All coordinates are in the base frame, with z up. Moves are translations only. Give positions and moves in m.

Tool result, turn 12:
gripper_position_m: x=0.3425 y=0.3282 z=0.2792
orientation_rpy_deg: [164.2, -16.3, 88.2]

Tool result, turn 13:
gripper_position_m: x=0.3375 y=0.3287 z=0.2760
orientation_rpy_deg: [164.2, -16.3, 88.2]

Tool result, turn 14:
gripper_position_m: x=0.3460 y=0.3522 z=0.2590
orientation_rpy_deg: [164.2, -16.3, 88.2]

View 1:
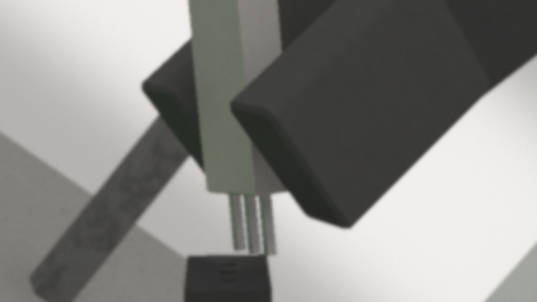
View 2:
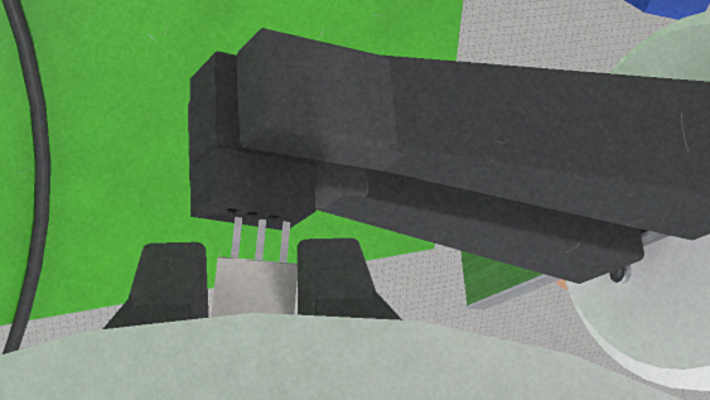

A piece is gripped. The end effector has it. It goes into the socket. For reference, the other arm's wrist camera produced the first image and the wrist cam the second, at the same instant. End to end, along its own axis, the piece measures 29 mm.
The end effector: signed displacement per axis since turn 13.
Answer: x=0.0085 y=0.0235 z=-0.0170
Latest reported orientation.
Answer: [164.2, -16.3, 88.2]
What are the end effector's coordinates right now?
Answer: x=0.3460 y=0.3522 z=0.2590
